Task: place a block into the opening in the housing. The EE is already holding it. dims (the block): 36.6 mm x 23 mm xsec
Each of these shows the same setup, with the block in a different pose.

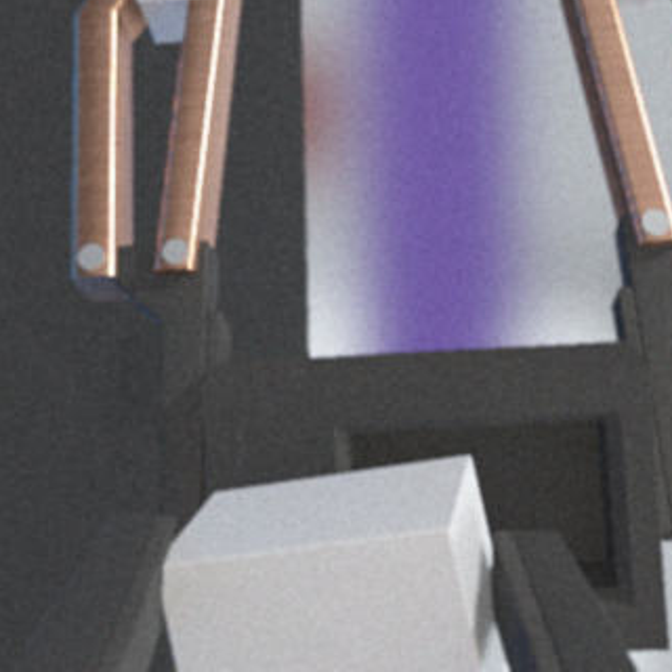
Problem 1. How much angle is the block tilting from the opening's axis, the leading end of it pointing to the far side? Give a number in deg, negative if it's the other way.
0
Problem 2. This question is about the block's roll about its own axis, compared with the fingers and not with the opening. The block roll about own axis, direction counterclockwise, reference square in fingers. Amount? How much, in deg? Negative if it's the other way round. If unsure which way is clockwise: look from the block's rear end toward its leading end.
15
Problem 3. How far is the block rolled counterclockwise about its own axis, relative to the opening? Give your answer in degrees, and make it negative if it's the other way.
9
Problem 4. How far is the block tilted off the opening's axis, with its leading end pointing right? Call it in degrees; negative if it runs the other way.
9
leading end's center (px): x=358, y=557

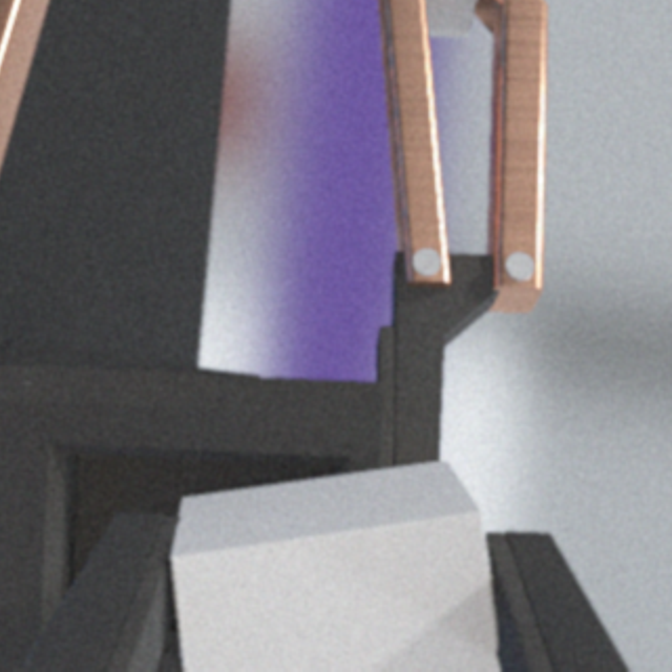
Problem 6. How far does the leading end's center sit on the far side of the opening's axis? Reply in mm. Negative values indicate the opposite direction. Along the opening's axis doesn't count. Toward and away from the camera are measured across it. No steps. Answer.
-3.2
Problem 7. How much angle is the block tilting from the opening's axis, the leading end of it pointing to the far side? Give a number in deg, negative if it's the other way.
6
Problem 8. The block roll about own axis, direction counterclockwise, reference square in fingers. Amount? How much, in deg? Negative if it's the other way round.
9
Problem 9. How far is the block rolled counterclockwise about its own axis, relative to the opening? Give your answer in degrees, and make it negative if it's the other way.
9
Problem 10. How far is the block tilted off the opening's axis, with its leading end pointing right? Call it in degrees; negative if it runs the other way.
-4
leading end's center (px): x=326, y=564

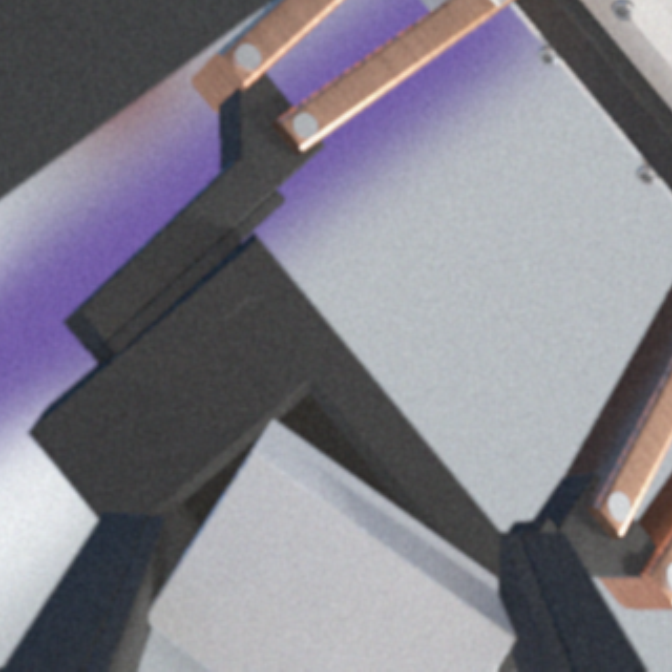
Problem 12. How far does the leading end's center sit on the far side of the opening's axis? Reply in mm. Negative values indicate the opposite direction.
-0.4
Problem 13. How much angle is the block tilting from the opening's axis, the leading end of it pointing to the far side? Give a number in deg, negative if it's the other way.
6
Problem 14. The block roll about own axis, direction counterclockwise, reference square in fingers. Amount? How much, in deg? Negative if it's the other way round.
-31
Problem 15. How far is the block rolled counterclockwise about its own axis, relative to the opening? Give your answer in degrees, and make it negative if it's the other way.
16
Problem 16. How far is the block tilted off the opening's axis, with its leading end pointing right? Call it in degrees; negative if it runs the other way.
7
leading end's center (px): x=336, y=570

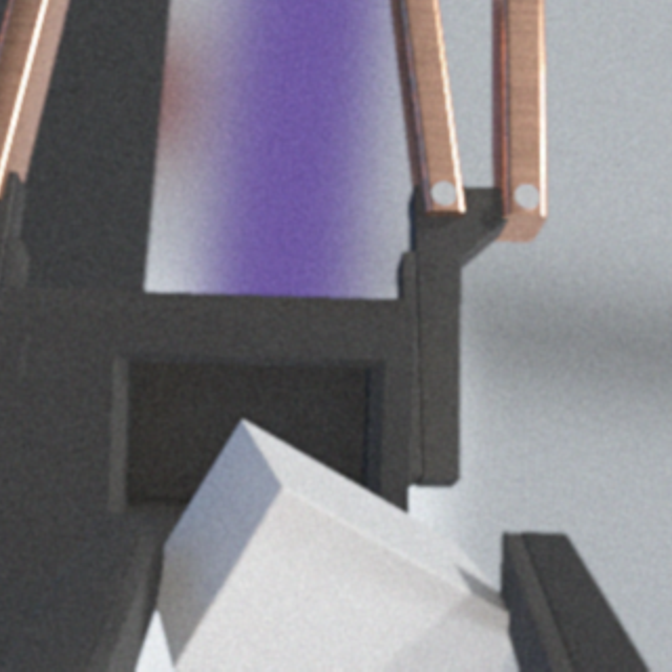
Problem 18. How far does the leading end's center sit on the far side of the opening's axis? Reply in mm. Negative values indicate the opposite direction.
7.2
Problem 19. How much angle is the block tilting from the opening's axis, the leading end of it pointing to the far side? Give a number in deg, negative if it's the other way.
-1
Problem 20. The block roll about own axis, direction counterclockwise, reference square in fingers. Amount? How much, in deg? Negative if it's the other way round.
-31
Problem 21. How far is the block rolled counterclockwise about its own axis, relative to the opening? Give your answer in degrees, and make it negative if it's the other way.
-31
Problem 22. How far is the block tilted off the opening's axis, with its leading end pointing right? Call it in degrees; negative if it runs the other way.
-13
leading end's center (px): x=306, y=556

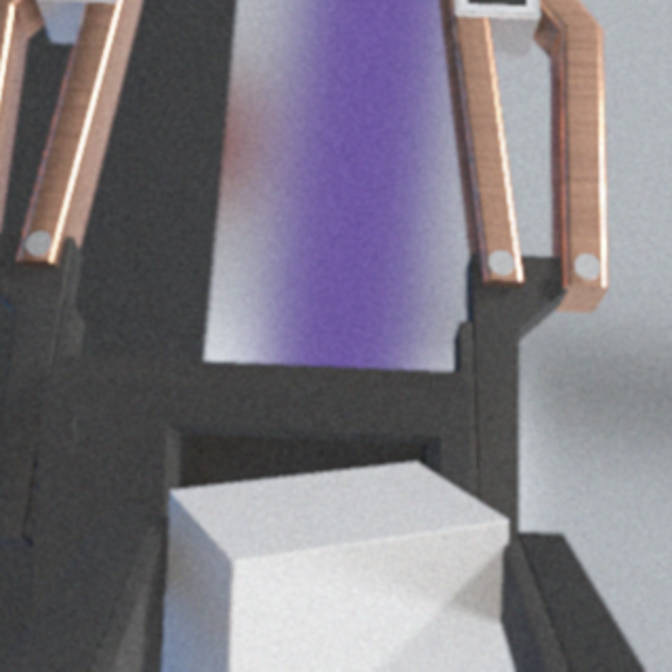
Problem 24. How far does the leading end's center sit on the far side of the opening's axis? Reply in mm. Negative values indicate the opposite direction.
-2.4
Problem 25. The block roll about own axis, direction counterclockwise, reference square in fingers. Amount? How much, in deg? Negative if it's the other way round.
0
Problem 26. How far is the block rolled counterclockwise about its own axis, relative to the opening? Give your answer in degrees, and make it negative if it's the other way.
0
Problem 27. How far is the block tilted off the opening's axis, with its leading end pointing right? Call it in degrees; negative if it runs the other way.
-26
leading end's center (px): x=295, y=560

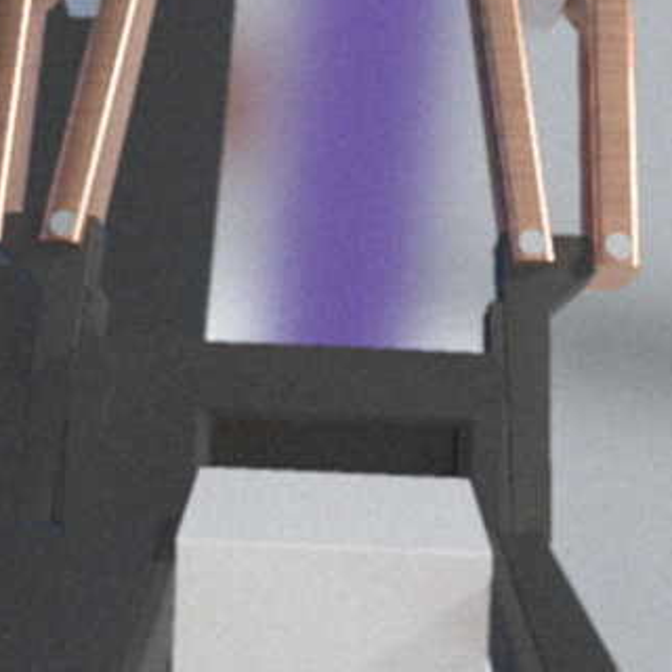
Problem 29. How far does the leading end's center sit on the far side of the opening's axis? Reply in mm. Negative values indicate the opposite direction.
0.0
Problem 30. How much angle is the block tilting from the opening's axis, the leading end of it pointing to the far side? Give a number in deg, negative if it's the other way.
0
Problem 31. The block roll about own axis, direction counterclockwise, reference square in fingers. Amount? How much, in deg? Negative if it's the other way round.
0
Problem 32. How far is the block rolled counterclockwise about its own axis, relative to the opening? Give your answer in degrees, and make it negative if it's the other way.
0
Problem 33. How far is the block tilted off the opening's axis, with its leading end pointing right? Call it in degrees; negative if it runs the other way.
0
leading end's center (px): x=331, y=557

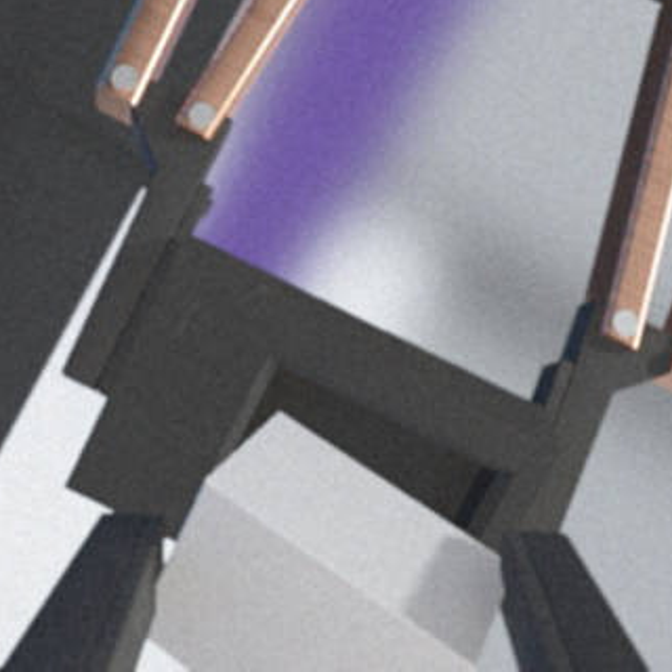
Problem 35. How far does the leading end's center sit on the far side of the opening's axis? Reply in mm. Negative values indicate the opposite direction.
-2.3
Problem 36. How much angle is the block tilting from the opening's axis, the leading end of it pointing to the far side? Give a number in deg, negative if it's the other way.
1
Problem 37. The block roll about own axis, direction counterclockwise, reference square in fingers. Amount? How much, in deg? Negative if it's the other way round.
-24
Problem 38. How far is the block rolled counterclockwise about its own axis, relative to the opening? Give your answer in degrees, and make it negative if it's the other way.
0
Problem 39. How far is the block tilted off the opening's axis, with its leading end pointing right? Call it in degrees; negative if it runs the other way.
17
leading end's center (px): x=357, y=554

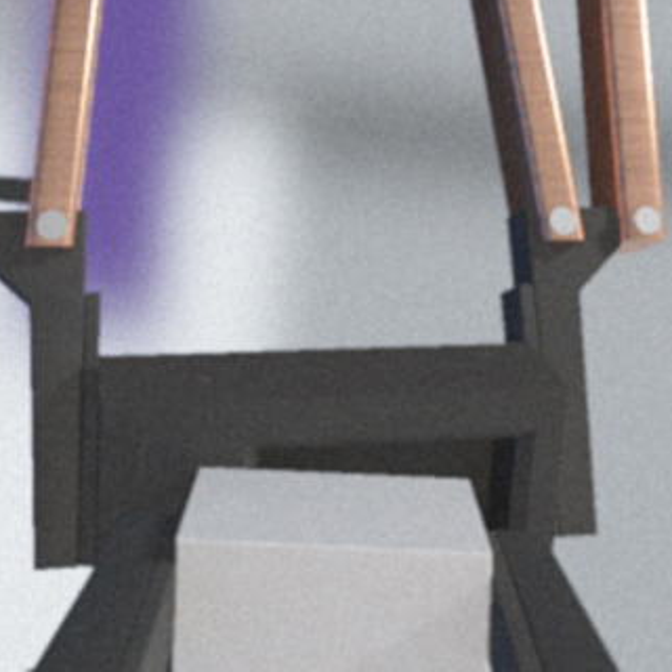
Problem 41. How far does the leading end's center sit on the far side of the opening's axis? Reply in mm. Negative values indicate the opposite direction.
-3.6
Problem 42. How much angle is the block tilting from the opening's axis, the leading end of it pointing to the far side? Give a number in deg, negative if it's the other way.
14
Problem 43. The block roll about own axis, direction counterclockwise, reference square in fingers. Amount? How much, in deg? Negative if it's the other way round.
0
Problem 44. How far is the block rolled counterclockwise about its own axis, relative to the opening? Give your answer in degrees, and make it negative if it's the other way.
0
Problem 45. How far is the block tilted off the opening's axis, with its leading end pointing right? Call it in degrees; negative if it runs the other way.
7
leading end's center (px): x=331, y=557
